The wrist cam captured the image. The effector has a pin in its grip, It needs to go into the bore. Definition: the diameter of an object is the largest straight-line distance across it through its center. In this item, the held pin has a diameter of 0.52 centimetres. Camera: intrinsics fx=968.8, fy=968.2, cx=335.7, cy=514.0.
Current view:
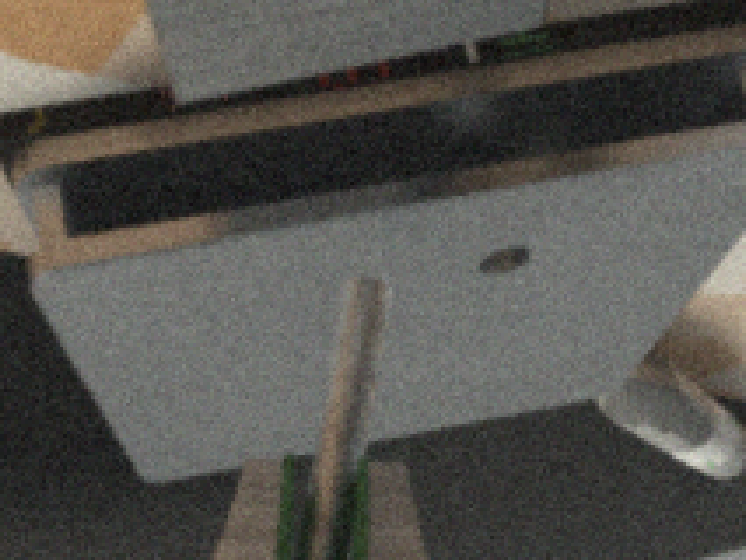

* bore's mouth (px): [505, 260]
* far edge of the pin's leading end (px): [372, 300]
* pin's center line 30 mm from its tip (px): [322, 548]
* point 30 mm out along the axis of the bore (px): [568, 484]
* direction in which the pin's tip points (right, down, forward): [0.17, -0.95, 0.26]
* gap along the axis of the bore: 6.5 mm
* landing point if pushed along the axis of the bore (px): [356, 237]

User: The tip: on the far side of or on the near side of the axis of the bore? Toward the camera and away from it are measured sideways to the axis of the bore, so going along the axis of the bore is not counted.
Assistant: near side

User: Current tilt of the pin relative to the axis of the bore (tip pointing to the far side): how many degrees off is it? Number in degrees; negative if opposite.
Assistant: +5.8

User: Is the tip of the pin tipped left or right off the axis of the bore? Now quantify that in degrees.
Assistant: right, 20.8°

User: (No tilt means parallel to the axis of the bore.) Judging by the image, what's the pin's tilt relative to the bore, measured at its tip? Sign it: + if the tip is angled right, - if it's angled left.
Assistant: 20.8°
